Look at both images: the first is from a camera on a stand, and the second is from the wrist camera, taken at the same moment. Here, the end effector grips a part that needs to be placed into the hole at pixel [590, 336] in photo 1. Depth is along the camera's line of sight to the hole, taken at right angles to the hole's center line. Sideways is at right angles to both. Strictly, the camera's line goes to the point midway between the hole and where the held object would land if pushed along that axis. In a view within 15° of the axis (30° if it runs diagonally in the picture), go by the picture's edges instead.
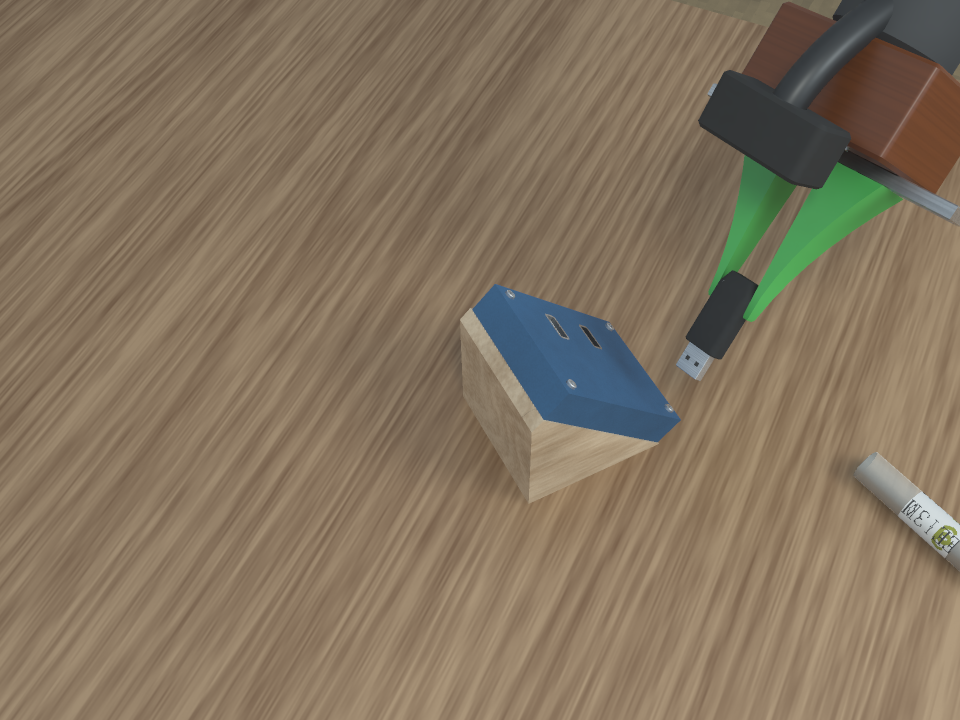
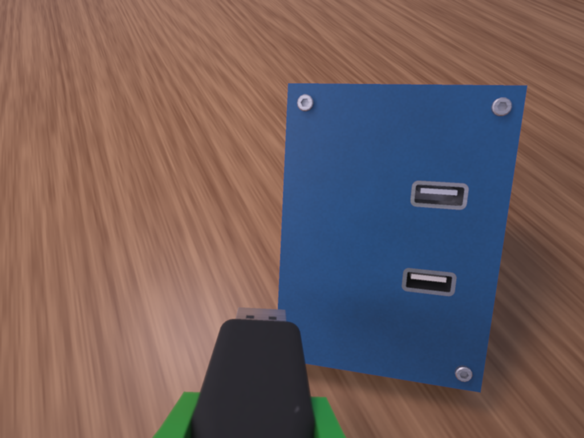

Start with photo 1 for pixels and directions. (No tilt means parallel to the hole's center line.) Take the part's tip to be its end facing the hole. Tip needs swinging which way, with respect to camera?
Away from the camera.
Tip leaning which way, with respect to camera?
Toward the camera.
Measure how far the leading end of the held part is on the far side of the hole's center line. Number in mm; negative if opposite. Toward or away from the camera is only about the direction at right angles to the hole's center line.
-15.3
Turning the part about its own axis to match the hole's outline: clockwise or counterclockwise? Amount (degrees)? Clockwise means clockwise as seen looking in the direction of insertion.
counterclockwise, 2 degrees
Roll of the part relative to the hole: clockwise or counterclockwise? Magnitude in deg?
clockwise, 2 degrees
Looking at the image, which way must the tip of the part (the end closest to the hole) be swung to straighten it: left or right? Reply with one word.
left
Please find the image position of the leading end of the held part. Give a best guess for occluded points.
(687, 373)
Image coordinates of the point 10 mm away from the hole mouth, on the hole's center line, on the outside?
(605, 321)
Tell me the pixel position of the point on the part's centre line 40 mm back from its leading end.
(738, 291)
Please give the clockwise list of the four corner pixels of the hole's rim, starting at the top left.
(580, 326), (586, 328), (600, 347), (594, 345)
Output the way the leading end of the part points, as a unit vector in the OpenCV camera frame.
[-0.47, 0.84, 0.25]
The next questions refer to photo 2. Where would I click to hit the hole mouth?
(428, 281)
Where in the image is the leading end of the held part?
(261, 316)
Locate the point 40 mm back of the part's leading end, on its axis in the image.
(253, 433)
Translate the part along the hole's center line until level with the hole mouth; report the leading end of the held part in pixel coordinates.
(283, 285)
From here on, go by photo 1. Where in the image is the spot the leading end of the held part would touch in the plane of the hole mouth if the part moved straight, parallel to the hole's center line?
(649, 410)
